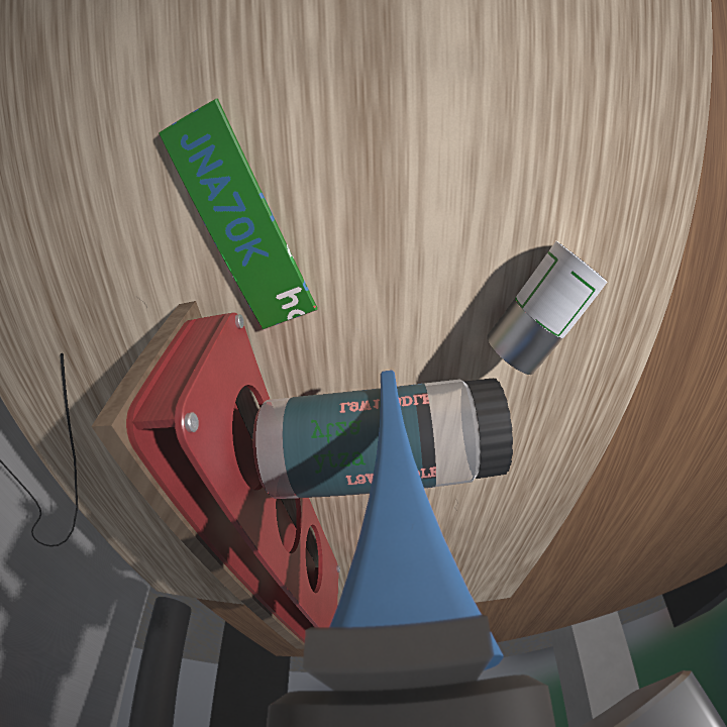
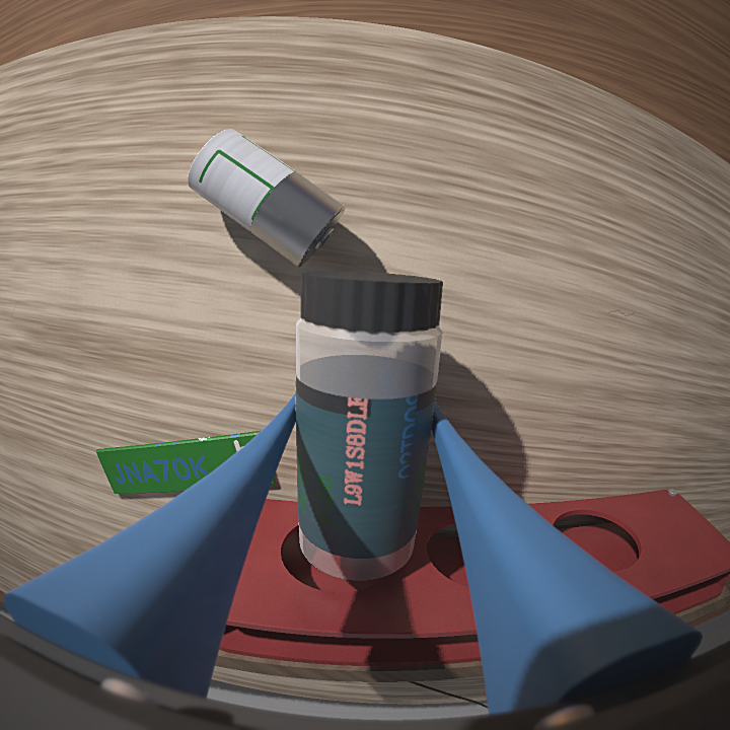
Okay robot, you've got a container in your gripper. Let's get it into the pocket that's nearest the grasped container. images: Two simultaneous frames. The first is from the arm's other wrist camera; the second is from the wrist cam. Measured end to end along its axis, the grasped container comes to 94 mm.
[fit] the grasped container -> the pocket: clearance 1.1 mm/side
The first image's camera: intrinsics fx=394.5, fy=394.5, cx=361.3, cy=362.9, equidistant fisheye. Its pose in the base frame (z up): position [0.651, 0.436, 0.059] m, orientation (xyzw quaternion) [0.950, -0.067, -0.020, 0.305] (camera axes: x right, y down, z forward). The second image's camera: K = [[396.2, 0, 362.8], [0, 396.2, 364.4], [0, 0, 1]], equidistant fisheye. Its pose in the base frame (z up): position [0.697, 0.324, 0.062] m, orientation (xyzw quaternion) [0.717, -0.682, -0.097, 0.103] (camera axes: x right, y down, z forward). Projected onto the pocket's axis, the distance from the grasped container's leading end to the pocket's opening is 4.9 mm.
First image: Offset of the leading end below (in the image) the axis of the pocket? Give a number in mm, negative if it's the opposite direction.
5.4
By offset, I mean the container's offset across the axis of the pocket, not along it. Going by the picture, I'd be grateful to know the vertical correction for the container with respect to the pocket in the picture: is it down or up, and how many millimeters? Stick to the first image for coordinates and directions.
Up, 5.4 mm
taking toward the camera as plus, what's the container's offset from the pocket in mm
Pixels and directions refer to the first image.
-3.8 mm
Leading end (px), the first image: [269, 449]
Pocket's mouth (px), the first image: [254, 437]
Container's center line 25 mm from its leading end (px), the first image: [328, 445]
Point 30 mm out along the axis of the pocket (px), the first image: [325, 431]
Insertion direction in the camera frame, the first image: [-0.99, 0.11, 0.08]
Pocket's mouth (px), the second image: [338, 550]
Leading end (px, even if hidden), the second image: [356, 543]
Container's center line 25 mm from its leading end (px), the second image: [359, 488]
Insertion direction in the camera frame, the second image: [-0.05, 0.96, 0.28]
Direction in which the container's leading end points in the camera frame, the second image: [-0.05, 0.96, 0.28]
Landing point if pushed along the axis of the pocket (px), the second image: [356, 552]
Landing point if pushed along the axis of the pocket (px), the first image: [258, 450]
